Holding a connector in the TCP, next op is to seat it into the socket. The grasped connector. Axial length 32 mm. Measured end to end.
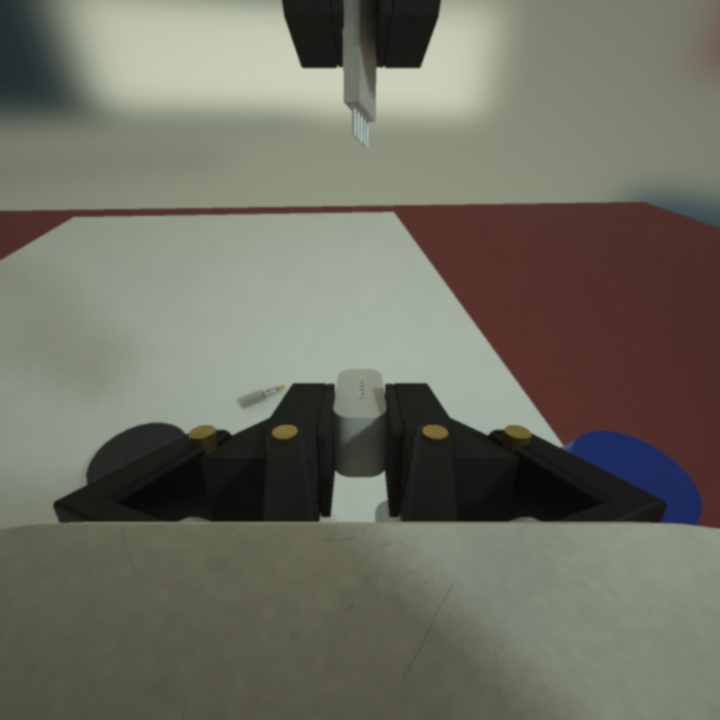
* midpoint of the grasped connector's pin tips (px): (360, 142)
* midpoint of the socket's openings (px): (360, 389)
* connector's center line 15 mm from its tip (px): (360, 64)
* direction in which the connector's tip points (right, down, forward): [0.00, 0.95, 0.31]
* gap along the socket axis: 59 mm
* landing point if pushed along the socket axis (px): (360, 378)
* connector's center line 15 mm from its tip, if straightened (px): (361, 64)

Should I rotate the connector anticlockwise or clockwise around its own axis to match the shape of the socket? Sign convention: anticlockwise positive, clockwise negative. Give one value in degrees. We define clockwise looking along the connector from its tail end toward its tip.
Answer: 16.7

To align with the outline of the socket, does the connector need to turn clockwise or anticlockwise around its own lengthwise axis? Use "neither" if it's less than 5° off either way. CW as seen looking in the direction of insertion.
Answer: anticlockwise

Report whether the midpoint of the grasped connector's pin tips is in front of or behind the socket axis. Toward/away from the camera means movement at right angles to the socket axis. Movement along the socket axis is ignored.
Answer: behind

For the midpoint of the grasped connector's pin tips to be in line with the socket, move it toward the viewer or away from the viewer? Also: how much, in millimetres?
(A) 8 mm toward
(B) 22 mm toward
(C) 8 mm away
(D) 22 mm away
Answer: A
